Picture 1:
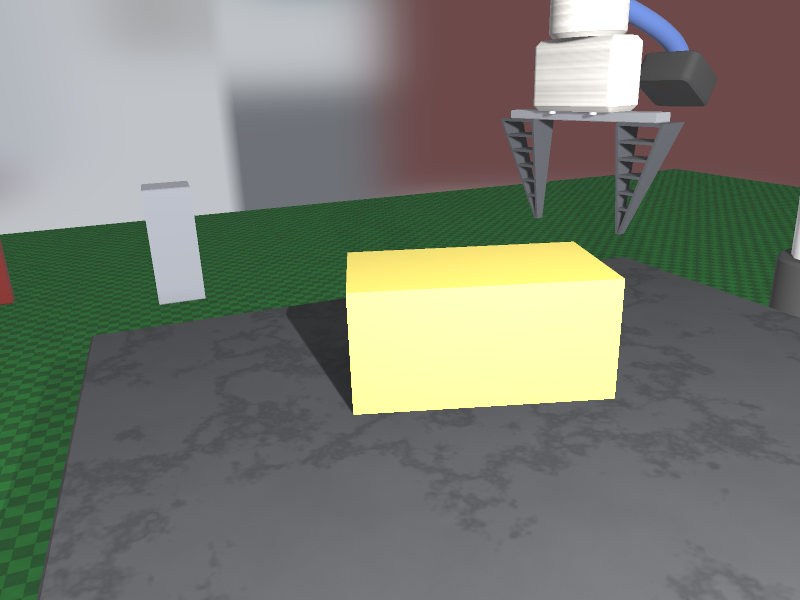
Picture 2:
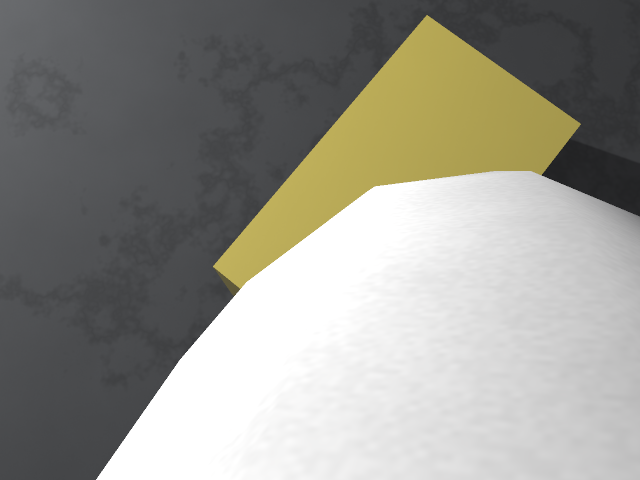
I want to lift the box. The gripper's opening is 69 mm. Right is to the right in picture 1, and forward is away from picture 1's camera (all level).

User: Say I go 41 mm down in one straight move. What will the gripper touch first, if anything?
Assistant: Nothing
